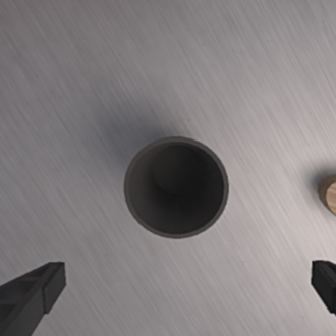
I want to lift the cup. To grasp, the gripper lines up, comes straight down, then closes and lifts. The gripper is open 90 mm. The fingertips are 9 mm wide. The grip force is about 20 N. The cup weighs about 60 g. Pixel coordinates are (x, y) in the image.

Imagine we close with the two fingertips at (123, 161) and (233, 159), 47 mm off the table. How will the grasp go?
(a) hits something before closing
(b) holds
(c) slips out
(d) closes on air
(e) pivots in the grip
b
